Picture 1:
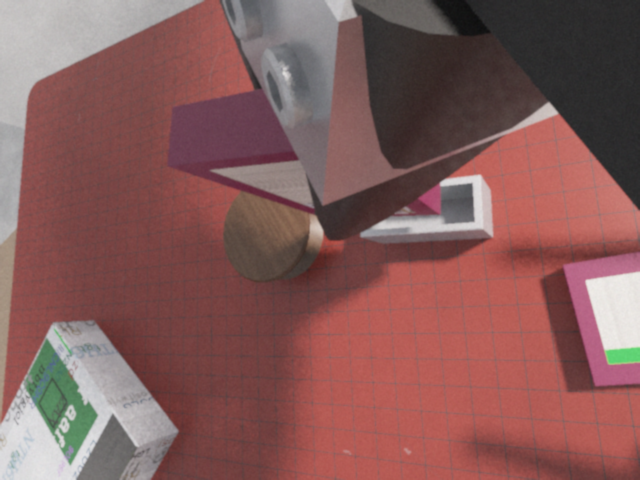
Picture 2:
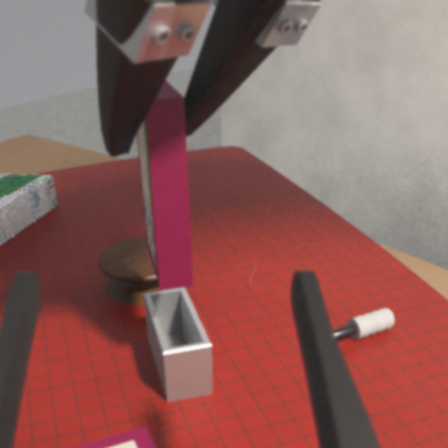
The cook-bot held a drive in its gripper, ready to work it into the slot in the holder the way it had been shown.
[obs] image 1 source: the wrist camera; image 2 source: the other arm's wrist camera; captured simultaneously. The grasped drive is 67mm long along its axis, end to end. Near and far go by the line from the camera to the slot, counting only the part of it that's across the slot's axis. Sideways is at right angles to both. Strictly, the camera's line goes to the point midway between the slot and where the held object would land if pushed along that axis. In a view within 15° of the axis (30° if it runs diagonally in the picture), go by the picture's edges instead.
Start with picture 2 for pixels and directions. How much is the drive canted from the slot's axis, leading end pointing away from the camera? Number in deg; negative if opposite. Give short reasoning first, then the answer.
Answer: Leading end at x=168, y=263
50 mm back along its center line: x=158, y=135
If it were straight, that would be at x=158, y=134
The difference has a component of 1.0 px towards the camera
At about 0.71 px/mm, that's 1.0 / 0.71 = 1.4 mm
Its rear end leans asin(1.4 / 50) = 2° that way, so its leading end points away from the camera
So: 2
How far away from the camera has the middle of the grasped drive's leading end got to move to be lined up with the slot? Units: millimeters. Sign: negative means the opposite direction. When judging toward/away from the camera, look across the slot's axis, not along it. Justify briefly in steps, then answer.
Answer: Picture 2: leading end at x=168, y=263, slot at x=175, y=316
Picture 1: leading end at x=380, y=198, slot at x=416, y=207
Let g be the gap along the axis, d the offset away from picture 2's camera, and s the offset to the right in picture 2
s ≈ -1.3 mm
In picture 2 it looks 20.4 mm out along the axis: 0.83 g + 0.56 d = 20.4
In picture 1 it looks 10.9 mm out along the axis: 0.33 g + 0.85 d + 0.4 s = 10.9
Solving: g = 21.0 mm, d = 5.3 mm
So: -5.3
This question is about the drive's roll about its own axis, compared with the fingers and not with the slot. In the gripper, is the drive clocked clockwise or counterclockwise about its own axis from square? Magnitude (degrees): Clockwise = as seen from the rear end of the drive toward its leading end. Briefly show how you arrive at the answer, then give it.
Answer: Across its leading end, its midline runs from x=152, y=265 to x=183, y=261
Square in the fingers, that would run from x=156, y=269 to x=179, y=257
So it's rolled about 31° clockwise
So: clockwise, 31 deg
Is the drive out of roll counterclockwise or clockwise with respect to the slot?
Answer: clockwise
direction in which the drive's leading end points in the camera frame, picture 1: [0.44, 0.13, 0.89]
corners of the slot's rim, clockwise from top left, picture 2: x=150, y=295, x=180, y=290, x=203, y=342, x=168, y=348
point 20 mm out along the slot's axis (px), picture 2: x=172, y=272
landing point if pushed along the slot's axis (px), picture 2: x=171, y=310
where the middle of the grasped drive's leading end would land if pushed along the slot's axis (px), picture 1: x=402, y=210
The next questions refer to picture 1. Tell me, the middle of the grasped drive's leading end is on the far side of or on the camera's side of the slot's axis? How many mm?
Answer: far side, 4.1 mm
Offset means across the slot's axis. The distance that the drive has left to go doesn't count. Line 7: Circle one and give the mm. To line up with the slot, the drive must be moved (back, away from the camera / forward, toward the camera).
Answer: Forward, toward the camera, 4.1 mm
